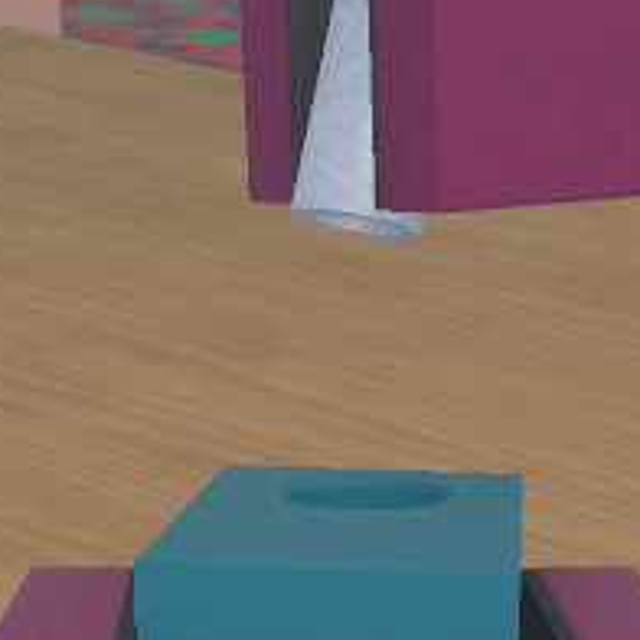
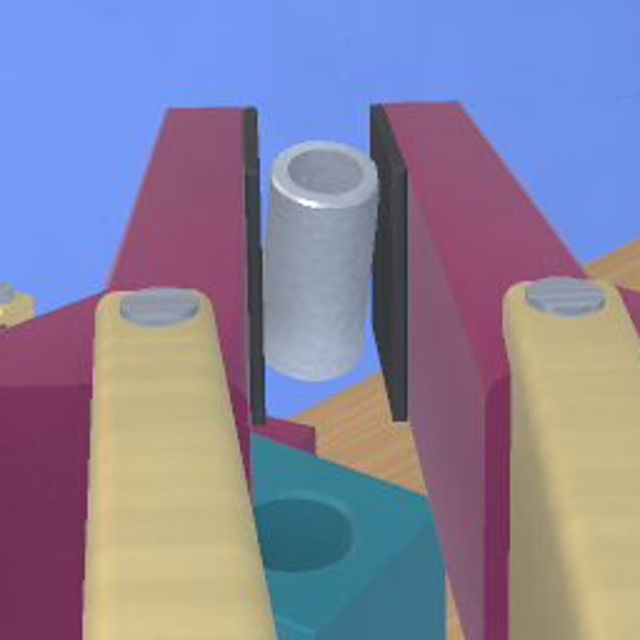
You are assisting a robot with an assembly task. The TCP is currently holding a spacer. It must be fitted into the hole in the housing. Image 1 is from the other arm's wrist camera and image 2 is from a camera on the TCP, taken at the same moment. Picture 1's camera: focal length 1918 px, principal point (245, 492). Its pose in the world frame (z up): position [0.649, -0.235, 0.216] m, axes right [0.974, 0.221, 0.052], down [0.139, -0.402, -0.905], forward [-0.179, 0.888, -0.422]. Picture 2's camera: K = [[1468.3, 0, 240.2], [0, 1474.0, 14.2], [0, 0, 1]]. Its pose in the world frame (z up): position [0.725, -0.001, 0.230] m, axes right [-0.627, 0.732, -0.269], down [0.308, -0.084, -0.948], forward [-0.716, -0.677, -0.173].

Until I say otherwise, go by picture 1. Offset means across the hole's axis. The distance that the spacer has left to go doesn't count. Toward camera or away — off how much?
1.8 mm away from the camera.

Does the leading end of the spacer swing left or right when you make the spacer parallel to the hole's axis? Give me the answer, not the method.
right

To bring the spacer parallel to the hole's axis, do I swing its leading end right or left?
right

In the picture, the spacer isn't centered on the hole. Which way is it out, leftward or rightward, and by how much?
Leftward, 1.1 mm

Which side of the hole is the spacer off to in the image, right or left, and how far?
Left, 1.1 mm

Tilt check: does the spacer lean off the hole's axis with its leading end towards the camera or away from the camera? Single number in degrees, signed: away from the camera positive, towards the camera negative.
-12

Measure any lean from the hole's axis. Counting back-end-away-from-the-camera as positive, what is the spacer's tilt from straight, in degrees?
12 degrees
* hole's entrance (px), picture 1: (365, 492)
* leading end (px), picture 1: (355, 224)
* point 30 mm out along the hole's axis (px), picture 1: (372, 94)
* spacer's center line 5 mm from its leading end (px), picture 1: (369, 160)
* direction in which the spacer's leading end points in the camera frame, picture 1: [-0.20, 0.98, -0.01]
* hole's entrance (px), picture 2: (292, 528)
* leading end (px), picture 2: (309, 343)
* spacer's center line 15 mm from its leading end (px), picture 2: (321, 220)
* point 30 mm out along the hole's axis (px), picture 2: (286, 251)
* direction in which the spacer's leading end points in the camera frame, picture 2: [-0.05, 0.87, 0.50]
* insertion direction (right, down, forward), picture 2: [0.03, 0.97, 0.25]
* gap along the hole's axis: 20.3 mm
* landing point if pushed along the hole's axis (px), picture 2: (313, 528)
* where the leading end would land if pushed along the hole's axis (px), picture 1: (351, 487)
